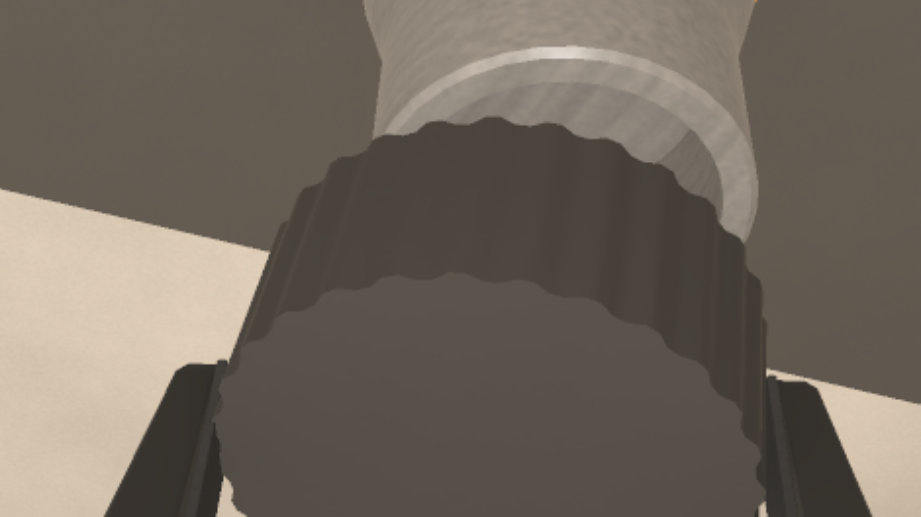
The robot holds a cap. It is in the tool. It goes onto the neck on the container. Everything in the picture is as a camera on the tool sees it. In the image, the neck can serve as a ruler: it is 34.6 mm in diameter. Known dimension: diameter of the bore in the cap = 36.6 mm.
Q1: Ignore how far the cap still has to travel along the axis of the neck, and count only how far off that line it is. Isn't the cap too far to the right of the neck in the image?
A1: No
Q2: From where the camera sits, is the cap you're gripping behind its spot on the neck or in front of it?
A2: Behind
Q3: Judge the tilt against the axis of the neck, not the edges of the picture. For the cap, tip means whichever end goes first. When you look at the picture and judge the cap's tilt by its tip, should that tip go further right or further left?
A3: The tip should go further left.
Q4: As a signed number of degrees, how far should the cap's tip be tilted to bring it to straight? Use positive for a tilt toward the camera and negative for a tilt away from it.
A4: +3°
